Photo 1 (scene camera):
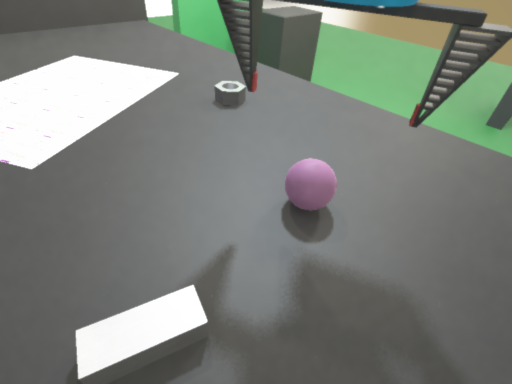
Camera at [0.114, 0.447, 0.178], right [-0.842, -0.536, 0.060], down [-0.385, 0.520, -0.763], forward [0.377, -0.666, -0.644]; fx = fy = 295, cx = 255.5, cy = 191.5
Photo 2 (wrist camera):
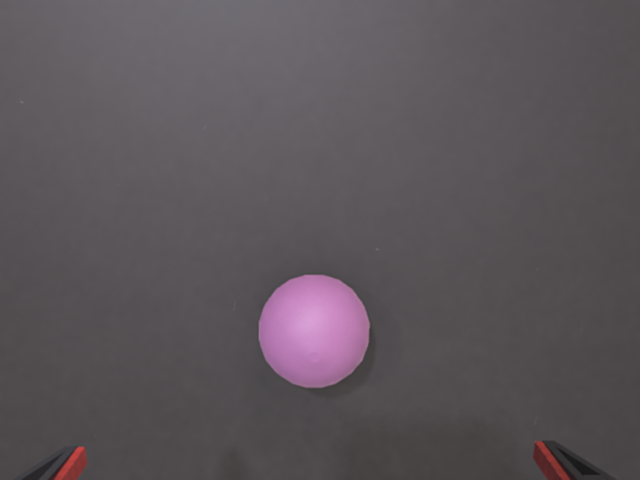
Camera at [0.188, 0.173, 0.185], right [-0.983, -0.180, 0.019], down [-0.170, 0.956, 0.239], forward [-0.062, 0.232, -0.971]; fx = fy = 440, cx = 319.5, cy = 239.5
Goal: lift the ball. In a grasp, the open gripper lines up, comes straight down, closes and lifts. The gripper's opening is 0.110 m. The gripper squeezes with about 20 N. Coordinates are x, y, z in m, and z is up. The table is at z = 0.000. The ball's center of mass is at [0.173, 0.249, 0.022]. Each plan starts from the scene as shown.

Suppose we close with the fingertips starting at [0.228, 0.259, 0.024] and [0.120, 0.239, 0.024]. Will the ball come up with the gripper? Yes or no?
Yes

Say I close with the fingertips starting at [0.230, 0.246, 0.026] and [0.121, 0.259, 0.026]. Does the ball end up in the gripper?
Yes

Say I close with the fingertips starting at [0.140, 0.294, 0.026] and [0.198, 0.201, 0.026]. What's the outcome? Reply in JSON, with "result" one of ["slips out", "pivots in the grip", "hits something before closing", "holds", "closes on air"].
{"result": "holds"}

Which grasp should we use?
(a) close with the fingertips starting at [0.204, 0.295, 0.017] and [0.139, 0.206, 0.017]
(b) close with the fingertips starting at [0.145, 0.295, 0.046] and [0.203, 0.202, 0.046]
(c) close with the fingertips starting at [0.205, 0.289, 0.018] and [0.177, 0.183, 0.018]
(a)
